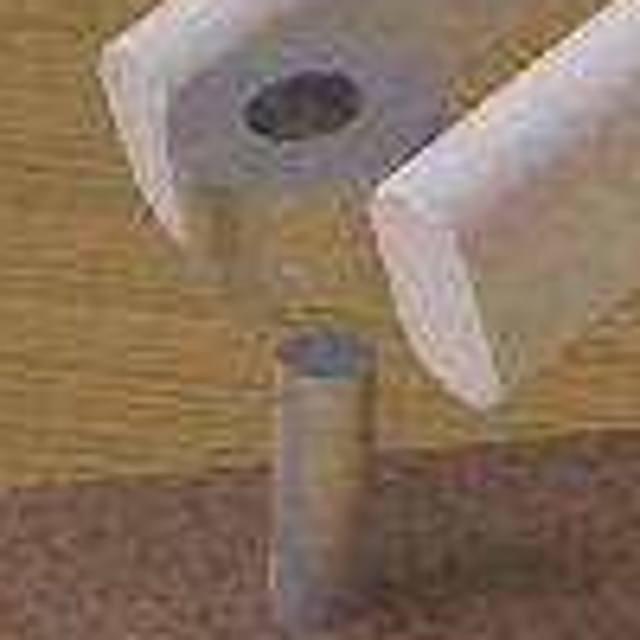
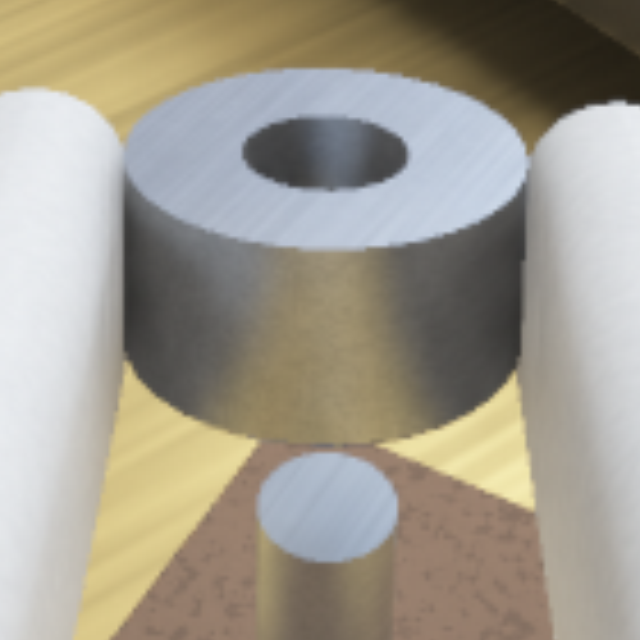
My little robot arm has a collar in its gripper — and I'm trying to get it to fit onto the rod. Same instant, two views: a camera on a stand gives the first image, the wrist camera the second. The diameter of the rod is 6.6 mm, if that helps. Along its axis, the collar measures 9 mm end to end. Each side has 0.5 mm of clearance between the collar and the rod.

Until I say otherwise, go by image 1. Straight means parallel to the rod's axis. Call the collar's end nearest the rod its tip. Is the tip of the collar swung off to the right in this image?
Yes.
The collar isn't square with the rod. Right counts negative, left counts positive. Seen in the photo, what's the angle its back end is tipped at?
10.5°
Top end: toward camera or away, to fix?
away
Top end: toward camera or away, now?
toward
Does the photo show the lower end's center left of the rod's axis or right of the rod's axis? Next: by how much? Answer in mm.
Left, 0.2 mm
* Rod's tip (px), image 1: x=326, y=354
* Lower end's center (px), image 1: x=328, y=226
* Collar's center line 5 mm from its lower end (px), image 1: x=315, y=162
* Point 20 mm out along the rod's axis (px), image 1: x=335, y=72
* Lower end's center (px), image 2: x=321, y=341
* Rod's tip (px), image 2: x=327, y=506
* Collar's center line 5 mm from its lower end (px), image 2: x=323, y=240
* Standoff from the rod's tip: 9.6 mm
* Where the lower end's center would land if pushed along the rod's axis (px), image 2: x=318, y=495
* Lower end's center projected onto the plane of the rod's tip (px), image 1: x=324, y=359
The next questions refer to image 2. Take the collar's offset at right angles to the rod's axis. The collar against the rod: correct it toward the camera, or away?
toward the camera
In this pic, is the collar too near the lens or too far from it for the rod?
Too far
